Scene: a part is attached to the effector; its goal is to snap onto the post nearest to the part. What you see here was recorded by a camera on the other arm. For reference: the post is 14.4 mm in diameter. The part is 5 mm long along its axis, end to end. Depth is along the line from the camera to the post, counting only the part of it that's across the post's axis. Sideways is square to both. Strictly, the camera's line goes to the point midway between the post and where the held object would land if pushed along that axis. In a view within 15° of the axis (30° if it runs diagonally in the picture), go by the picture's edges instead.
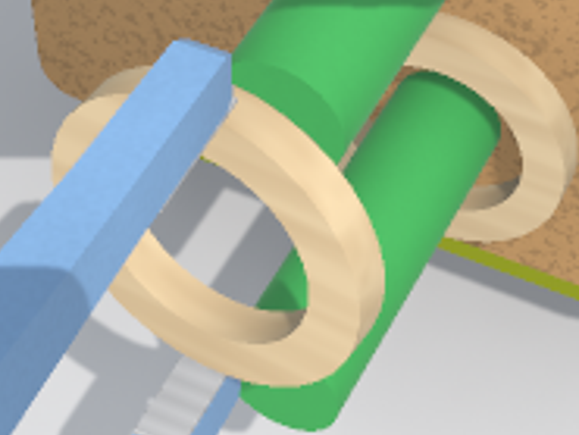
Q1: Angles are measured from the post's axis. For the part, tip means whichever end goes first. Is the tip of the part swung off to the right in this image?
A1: Yes.
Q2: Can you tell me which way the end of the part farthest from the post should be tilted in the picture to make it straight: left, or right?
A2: Right
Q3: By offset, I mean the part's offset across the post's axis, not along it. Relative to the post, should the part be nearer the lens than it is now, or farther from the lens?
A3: Nearer
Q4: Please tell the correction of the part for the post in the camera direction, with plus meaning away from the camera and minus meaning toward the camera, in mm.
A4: -5.8 mm
